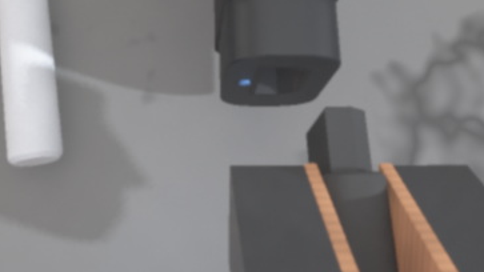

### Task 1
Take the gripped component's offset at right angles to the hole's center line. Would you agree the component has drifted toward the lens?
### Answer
Yes

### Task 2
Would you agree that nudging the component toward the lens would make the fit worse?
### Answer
Yes

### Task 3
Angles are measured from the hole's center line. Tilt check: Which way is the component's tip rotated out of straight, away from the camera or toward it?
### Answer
The tip is rotated 2° away from the camera.

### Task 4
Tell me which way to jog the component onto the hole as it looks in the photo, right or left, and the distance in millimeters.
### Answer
Left, 9.5 millimeters

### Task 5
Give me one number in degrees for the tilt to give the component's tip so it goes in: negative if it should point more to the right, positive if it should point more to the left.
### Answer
-2°

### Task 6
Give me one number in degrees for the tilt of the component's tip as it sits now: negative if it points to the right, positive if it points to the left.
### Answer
+2°
